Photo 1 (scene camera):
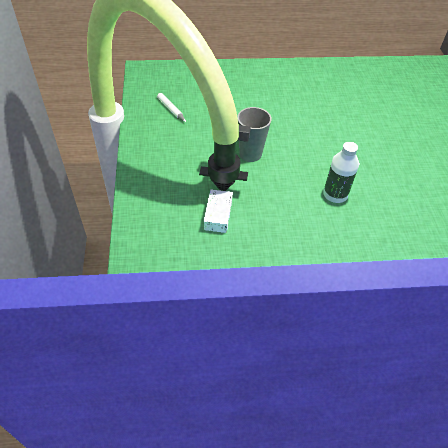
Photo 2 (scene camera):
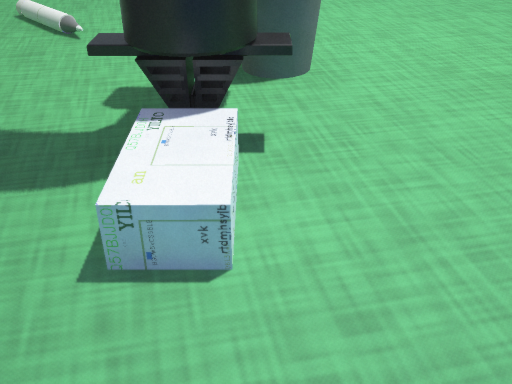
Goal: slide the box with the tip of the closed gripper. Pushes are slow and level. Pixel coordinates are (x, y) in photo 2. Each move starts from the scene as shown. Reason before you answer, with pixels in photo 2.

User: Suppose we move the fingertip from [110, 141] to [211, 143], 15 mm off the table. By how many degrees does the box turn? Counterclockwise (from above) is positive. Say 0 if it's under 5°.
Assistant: Center of mass: [181, 178]
Looking along the push, its line passes 37 mm left of the center of mass.
Pushing on the left turns it clockwise.
Answer: -46

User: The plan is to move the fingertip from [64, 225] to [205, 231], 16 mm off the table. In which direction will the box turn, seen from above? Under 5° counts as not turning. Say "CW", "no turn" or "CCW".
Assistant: Center of mass: [181, 178]
Looking along the push, its line passes 42 mm right of the center of mass.
Pushing on the right turns it counterclockwise.
Answer: CCW
